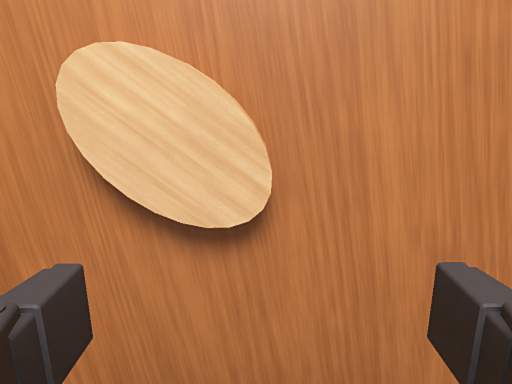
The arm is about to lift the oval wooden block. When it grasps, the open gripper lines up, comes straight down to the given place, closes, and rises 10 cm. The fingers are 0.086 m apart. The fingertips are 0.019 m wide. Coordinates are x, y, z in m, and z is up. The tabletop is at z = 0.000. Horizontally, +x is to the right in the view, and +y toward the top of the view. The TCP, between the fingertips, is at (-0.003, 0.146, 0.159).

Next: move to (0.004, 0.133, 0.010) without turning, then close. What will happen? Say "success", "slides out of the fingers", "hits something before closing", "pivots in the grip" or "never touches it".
hits something before closing
